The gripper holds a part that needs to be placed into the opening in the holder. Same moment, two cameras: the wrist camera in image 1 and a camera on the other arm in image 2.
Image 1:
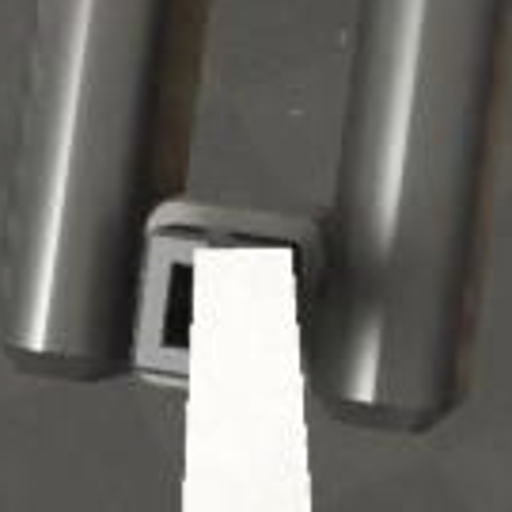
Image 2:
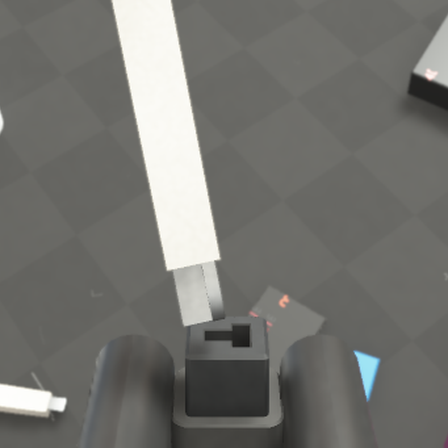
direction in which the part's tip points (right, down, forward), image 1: [0.03, -0.30, 0.95]

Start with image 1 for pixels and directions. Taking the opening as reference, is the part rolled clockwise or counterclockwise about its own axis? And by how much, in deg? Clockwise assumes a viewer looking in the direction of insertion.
counterclockwise, 6°
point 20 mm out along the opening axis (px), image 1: (139, 339)

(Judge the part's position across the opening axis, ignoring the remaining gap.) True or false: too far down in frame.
False

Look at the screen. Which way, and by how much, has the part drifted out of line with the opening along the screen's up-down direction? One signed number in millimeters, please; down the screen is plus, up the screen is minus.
-3.2 mm

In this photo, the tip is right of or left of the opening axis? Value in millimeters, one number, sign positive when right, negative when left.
2.7

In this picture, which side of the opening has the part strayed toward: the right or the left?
It has strayed toward the right.
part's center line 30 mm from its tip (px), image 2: (146, 30)
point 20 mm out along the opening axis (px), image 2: (227, 150)
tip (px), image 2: (204, 321)
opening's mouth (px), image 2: (227, 334)
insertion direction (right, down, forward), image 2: [0.00, 0.98, 0.21]
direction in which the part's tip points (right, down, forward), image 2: [0.20, 0.97, -0.15]
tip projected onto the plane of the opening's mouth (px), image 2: (204, 352)
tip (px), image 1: (243, 259)
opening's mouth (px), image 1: (207, 309)

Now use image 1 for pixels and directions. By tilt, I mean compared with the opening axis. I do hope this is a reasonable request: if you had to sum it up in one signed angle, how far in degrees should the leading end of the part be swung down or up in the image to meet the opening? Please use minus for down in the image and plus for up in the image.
-22°

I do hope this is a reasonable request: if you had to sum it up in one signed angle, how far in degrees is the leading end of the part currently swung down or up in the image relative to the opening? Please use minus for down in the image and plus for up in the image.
+22°
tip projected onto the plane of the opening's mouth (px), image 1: (253, 255)
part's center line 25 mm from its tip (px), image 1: (246, 481)
